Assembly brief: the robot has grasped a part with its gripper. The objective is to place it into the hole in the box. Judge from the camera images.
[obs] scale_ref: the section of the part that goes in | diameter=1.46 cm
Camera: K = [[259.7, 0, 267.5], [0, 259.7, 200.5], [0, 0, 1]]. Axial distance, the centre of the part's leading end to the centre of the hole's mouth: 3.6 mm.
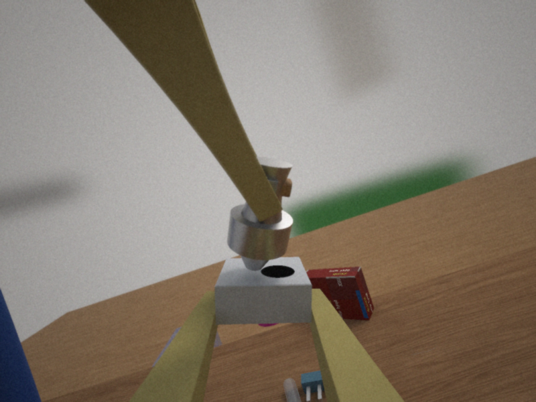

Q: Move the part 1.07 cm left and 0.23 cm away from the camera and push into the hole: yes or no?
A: No. That move goes the wrong way. Swing the part's back end 10° left and 13° away from the camera, pivoting on its tip. Move the part 1.07 cm right and 0.23 cm away from the camera. Then push it straight in.
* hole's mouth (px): (277, 271)
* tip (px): (253, 265)
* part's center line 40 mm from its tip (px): (268, 177)
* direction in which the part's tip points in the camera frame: [-0.16, 0.93, 0.33]
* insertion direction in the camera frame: [0.01, 0.99, 0.11]
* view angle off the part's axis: 57°
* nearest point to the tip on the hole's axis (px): (277, 263)
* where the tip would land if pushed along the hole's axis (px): (253, 273)
